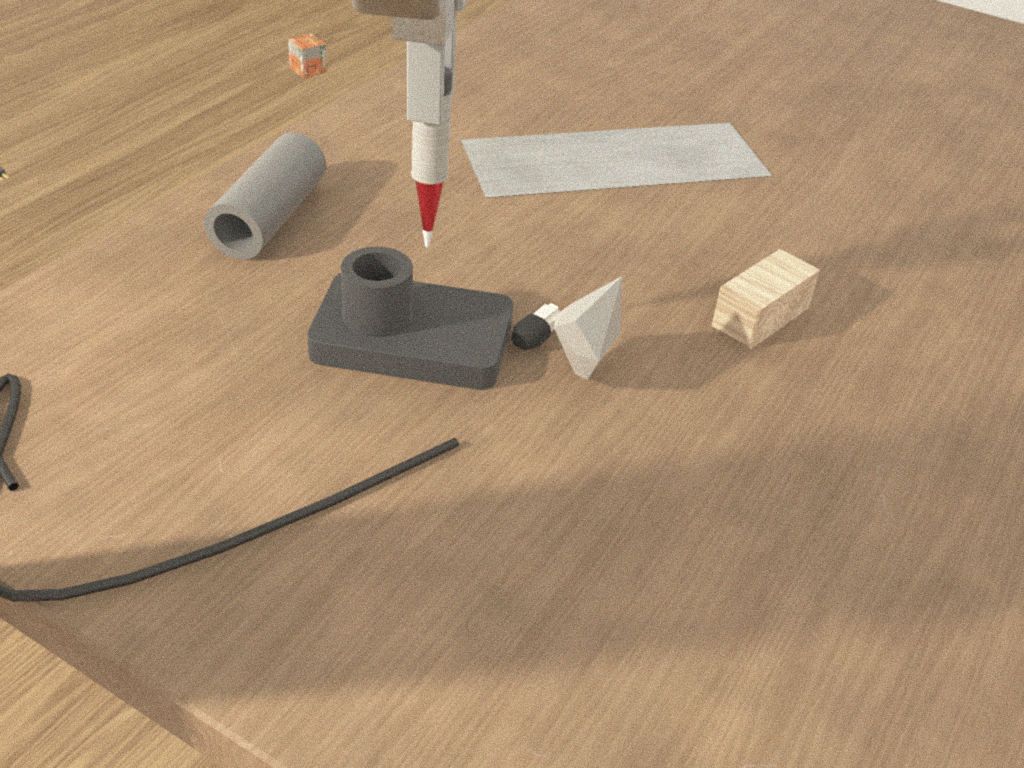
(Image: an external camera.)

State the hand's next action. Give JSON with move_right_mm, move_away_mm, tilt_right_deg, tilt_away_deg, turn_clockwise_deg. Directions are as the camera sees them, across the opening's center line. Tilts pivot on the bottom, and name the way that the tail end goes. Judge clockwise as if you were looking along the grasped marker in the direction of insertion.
{"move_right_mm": -24.7, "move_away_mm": 5.4, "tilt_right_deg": -1, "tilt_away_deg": -3, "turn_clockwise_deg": 0}
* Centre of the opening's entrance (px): (377, 266)
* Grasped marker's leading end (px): (427, 246)
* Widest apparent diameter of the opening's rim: 49 px
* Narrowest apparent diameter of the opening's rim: 28 px
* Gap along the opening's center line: 16 mm
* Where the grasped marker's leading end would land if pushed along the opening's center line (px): (426, 273)
